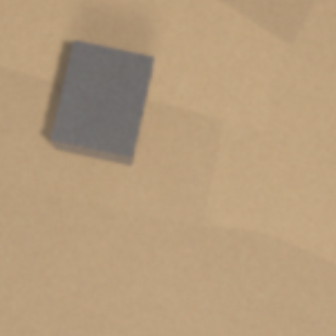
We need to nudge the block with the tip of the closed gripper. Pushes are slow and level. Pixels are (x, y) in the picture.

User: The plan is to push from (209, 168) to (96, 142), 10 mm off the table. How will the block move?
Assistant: It slides, and turns clockwise by about 50° (seen from above).
